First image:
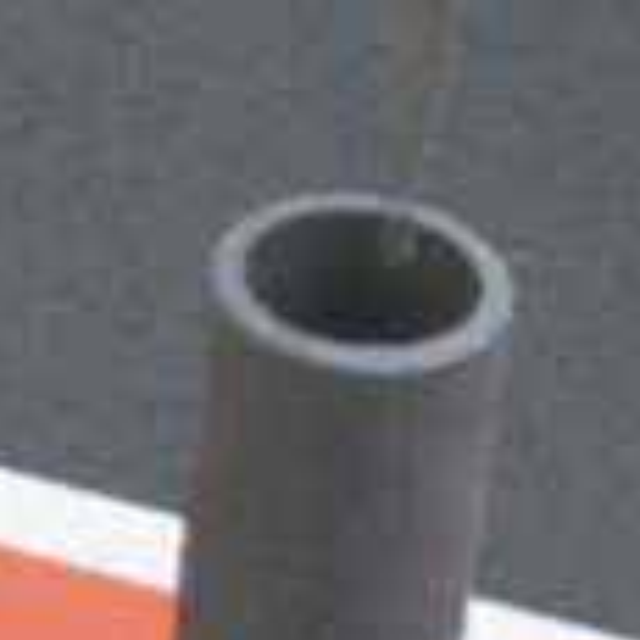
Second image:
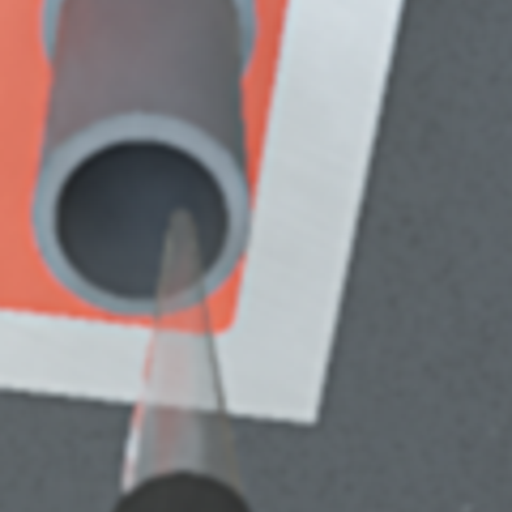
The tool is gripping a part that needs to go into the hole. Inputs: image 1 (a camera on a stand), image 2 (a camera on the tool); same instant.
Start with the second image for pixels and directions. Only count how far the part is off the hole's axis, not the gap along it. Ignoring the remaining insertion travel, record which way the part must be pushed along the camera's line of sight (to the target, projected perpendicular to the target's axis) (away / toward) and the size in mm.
Away, 2.4 mm
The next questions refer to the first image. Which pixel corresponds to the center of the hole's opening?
(362, 277)
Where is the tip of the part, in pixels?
(393, 261)
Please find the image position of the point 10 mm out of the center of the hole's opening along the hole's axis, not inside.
(378, 152)
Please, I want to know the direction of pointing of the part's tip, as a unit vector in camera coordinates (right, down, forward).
[-0.07, 0.74, 0.67]
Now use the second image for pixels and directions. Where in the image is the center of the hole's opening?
(141, 221)
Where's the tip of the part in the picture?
(181, 219)
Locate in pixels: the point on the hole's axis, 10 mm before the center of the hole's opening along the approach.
(139, 272)
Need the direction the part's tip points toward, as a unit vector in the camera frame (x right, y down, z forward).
[0.00, -0.60, 0.80]
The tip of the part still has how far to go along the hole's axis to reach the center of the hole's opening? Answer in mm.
4.3 mm
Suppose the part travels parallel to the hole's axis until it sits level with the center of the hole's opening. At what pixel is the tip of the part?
(181, 198)
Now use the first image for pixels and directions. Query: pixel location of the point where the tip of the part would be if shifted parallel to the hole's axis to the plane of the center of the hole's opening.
(386, 314)
